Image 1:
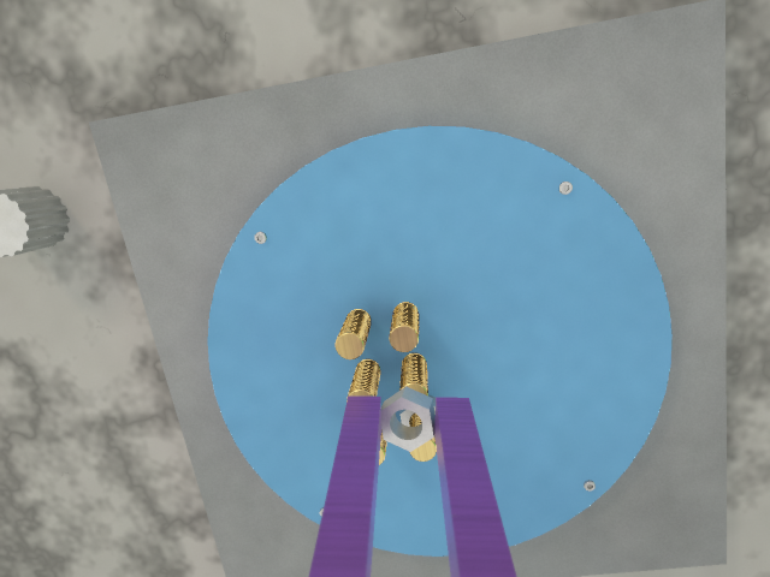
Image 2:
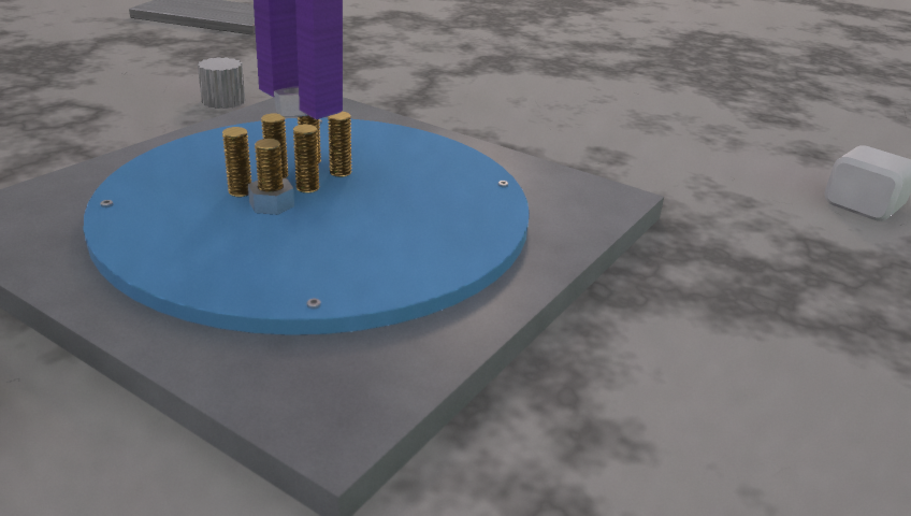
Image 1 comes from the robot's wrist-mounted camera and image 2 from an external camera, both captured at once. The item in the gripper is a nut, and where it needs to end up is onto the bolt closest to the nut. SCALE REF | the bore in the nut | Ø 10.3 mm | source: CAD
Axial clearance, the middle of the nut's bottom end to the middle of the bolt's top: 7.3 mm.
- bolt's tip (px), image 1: x=413, y=396
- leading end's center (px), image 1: x=410, y=412
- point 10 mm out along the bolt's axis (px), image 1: x=413, y=410
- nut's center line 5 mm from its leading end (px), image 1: x=407, y=419
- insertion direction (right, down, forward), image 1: [0.07, -0.26, 0.96]
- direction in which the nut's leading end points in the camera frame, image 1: [0.21, -0.22, 0.95]
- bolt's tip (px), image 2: x=305, y=128
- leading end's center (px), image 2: x=298, y=111
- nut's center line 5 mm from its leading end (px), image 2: x=297, y=99
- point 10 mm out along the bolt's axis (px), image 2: x=304, y=104
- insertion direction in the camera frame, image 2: [-0.06, 0.86, 0.51]
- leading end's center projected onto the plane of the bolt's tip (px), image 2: x=299, y=128
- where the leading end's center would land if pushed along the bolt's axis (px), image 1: x=410, y=401

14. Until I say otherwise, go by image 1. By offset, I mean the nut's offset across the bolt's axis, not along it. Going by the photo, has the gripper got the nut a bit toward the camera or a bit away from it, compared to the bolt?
A bit away from the camera, 2.1 mm.

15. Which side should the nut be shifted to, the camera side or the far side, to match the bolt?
The camera side, 2.1 mm.

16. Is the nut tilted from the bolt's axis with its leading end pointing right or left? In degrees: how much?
8° right

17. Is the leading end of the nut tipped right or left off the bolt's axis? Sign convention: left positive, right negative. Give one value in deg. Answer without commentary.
-8

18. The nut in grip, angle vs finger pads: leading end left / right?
right

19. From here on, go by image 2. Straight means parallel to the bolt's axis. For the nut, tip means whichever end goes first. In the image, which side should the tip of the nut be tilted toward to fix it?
Left
